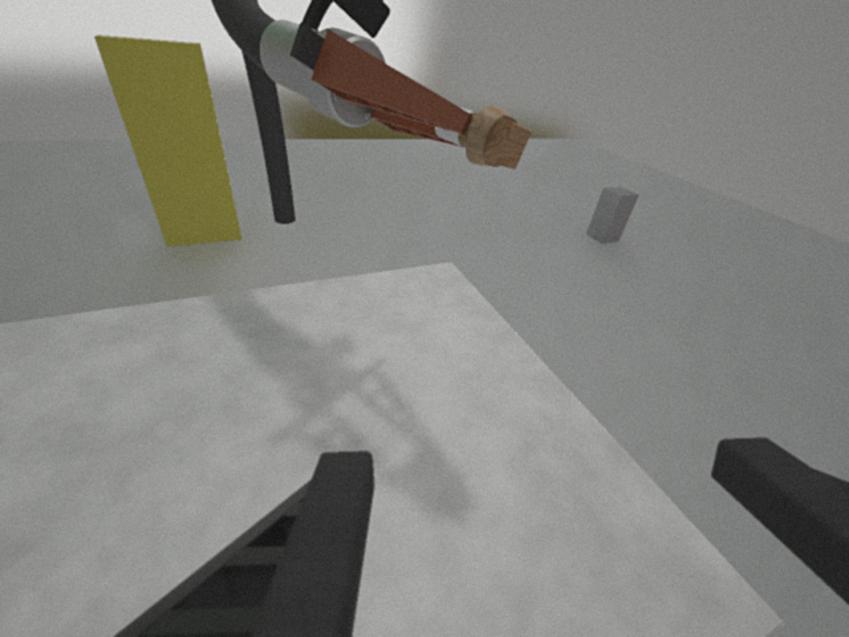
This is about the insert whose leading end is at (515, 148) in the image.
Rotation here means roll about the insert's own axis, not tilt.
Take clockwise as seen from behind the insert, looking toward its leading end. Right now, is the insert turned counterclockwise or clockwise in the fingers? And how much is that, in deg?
Clockwise, 10.6°
